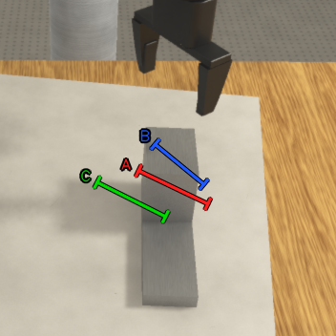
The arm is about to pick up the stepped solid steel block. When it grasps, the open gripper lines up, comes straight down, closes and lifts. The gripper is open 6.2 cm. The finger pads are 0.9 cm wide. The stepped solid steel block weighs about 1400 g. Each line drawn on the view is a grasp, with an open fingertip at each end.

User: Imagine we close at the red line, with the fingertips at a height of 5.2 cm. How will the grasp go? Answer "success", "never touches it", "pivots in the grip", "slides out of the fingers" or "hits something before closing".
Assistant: slides out of the fingers
